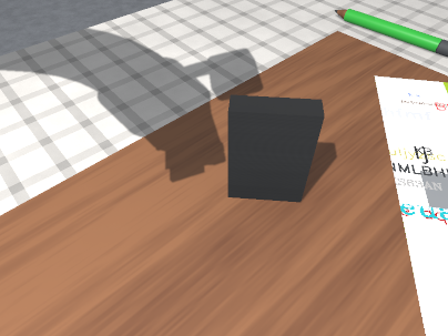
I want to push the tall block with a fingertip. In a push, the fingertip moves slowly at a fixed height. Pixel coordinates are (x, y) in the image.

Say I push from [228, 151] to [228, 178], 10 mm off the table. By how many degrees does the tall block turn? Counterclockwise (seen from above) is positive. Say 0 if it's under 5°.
26
